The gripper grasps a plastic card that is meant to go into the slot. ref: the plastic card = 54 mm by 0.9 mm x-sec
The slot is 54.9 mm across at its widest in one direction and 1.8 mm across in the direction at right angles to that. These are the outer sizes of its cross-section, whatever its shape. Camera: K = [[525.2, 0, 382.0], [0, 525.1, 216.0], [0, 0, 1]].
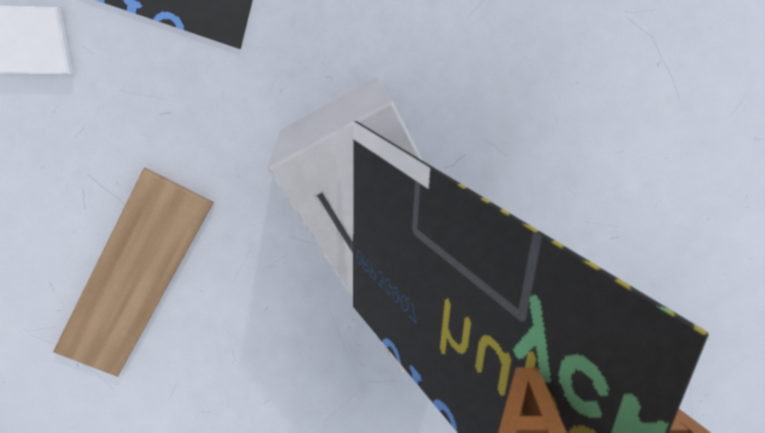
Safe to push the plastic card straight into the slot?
Not yet. Swing the plastic card's back end 23° left and 9° closer to the camera, pivoting on its tip. Twist it 28° counterclockwise, as seen from its back end. Shift the plastic card 1.7 mm right and 18.8 mm farther from the camera. Then guide it straight in.
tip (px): [354, 221]
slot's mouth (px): [368, 273]
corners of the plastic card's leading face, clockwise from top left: [353, 126], [356, 126], [355, 301], [352, 302]
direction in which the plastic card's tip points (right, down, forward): [-0.50, -0.41, 0.76]
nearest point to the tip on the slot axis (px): [369, 283]
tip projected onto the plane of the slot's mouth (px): [353, 213]
